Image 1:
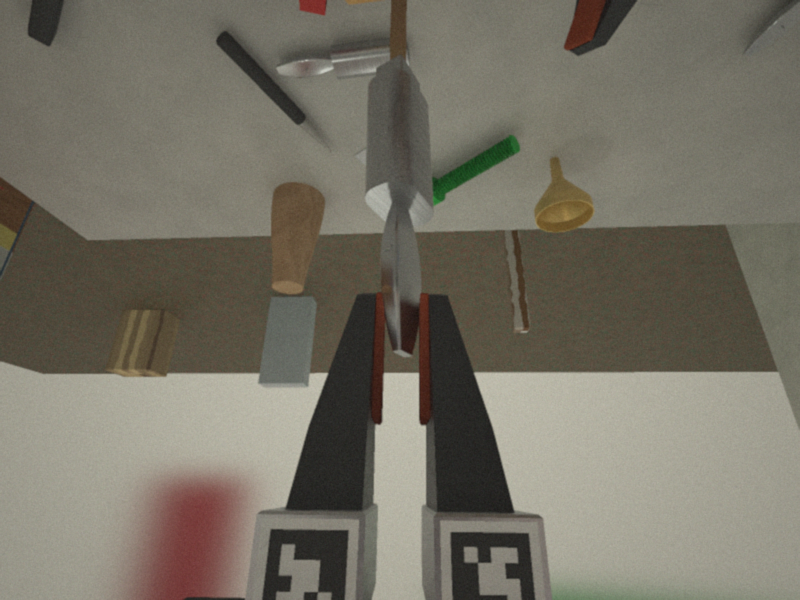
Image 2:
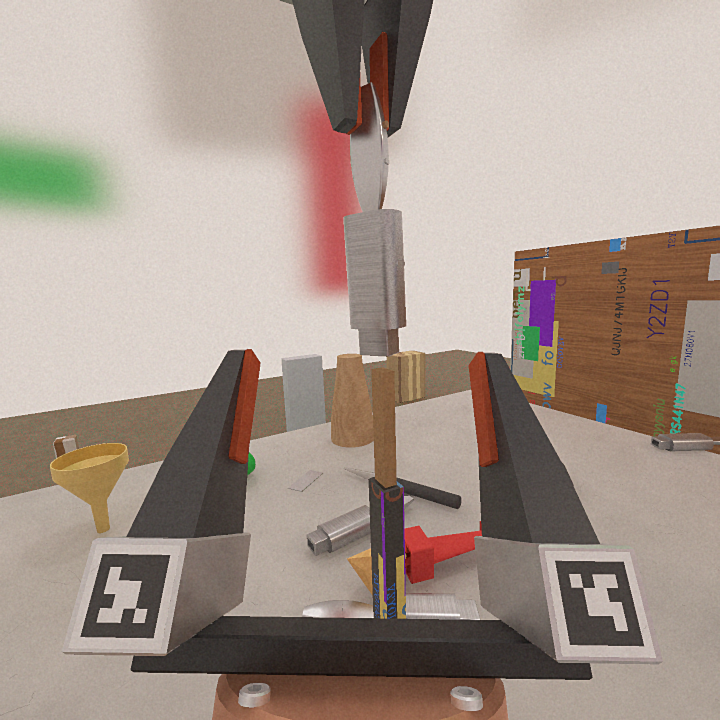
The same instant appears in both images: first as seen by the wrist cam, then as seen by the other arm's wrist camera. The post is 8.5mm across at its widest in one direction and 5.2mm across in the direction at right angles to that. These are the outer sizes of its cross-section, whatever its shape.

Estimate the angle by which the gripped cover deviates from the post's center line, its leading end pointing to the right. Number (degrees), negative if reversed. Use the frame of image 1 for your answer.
-1

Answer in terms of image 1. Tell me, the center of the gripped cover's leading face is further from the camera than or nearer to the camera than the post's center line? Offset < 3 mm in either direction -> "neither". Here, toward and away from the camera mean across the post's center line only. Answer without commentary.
neither

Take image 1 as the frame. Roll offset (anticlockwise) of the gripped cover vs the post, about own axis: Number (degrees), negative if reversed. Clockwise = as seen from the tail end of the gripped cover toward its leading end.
30

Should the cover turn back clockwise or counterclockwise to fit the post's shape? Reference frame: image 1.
clockwise

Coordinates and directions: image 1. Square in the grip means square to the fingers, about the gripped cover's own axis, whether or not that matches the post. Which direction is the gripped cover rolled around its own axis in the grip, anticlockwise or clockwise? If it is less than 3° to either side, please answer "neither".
anticlockwise
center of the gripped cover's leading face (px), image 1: (398, 76)
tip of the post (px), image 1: (398, 58)
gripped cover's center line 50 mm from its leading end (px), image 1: (400, 205)
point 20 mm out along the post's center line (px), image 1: (397, 103)
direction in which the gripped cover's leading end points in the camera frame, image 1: [-0.01, -0.91, 0.40]
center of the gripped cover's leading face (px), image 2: (379, 353)
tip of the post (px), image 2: (382, 370)
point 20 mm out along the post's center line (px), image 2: (381, 317)
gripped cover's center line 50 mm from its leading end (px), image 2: (372, 216)
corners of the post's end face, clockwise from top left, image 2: (371, 369), (382, 367), (394, 371), (382, 373)
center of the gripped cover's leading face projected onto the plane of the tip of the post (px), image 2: (380, 369)
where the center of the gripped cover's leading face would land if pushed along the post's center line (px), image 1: (398, 63)
